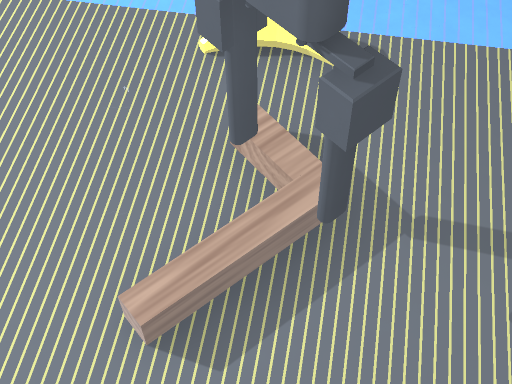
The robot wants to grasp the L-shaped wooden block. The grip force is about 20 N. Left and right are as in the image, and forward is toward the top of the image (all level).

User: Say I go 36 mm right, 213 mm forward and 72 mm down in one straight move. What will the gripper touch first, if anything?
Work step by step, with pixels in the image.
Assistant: Path of the gripper's tip: (285, 172) to (320, 25)
Height above the table: 59 mm to -13 mm
After 137 mm, a finger hits the banana at (280, 38).
Answer: The banana
